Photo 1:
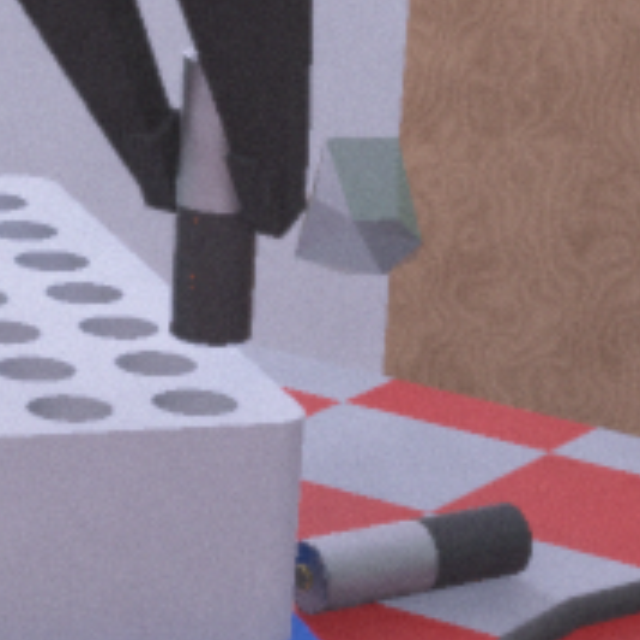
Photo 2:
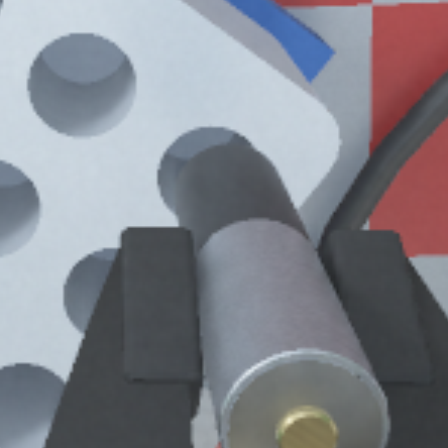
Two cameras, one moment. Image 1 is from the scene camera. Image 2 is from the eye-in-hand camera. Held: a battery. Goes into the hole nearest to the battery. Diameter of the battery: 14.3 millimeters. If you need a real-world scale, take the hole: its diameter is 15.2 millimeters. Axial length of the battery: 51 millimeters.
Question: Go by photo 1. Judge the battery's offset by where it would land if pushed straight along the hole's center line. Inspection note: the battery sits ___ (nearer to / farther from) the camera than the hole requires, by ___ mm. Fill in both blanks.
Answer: Farther from, 1.4 mm

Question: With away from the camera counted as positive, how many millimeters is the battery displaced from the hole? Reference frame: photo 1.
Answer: 1.4 mm
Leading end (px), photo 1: (210,335)
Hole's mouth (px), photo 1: (194,402)
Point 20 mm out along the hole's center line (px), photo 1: (201,291)
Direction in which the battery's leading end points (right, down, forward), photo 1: [-0.04, 0.96, 0.27]
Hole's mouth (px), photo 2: (210,177)
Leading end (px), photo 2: (228,194)
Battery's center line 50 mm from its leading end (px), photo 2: (305,430)
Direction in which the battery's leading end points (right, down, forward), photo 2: [0.00, -0.20, 0.98]
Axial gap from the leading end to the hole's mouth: 11.8 mm
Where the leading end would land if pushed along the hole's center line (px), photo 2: (217,162)
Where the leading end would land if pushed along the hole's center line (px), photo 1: (206,400)
